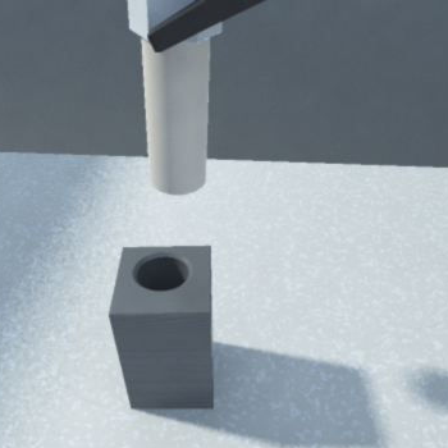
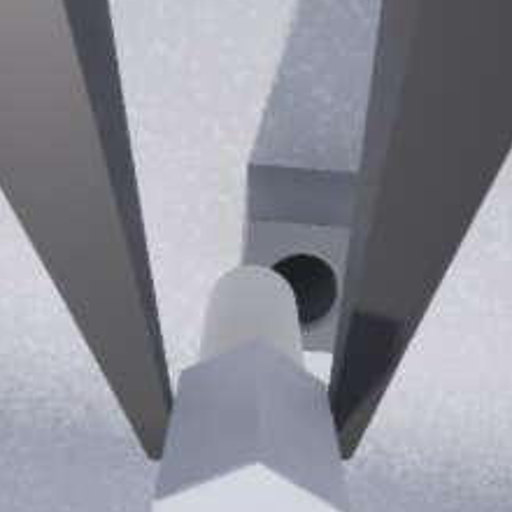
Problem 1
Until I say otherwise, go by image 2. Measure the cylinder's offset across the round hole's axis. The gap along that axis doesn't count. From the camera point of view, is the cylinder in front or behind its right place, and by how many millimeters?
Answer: In front, 12.1 mm
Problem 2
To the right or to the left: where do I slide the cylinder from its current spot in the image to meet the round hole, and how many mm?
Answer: To the right, 15.1 mm
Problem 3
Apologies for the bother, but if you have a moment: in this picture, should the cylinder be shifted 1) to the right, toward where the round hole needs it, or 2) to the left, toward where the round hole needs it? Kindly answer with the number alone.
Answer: 1
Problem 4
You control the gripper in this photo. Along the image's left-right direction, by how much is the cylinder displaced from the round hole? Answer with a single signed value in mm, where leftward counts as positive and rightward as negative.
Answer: +15.1 mm
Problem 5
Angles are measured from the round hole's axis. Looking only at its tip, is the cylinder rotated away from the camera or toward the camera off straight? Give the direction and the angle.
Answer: Away from the camera, 3°
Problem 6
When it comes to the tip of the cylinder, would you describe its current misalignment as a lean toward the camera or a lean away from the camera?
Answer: Away
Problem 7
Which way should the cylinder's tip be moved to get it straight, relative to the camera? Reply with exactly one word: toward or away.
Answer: toward
